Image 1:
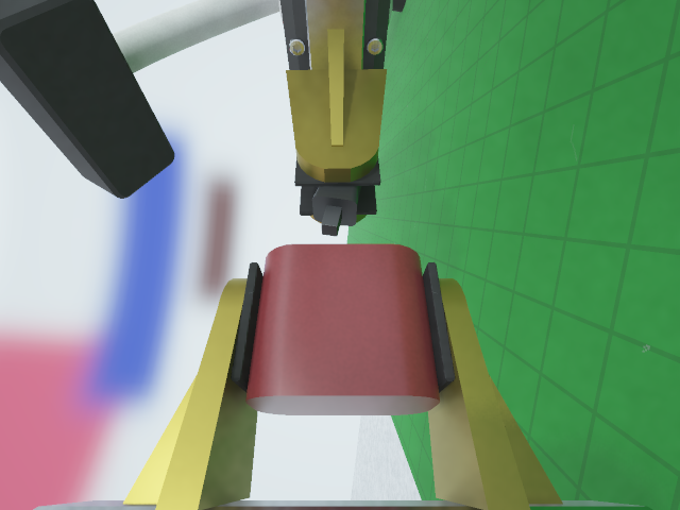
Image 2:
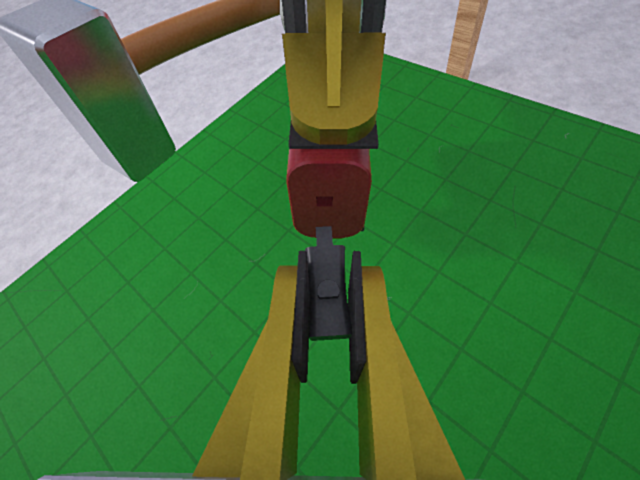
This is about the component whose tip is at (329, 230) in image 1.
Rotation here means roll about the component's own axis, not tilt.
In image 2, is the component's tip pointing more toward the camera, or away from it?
away
